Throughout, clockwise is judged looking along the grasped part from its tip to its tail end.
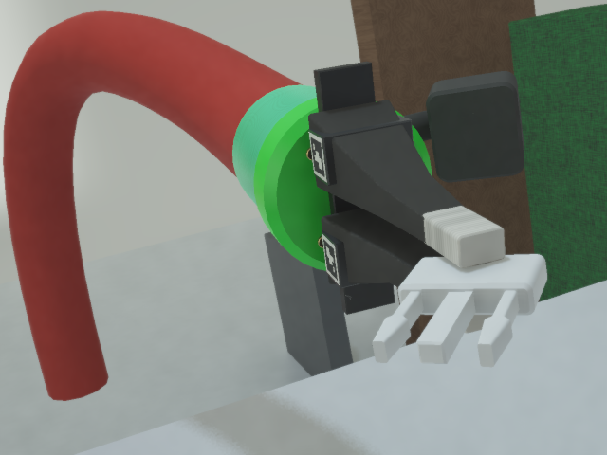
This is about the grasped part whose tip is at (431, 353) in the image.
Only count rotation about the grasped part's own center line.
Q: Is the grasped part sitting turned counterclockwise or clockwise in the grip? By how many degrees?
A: Counterclockwise, 4.6 deg
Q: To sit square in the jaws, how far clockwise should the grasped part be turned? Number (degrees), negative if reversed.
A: +4.6
